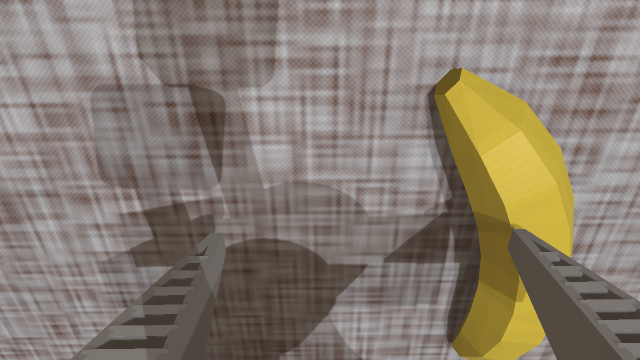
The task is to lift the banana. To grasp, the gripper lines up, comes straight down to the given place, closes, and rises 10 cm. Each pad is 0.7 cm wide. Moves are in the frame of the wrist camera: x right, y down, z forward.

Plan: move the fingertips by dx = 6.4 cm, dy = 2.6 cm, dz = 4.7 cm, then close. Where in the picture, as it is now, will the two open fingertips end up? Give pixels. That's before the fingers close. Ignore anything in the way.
(404, 288) and (613, 285)

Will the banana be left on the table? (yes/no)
no
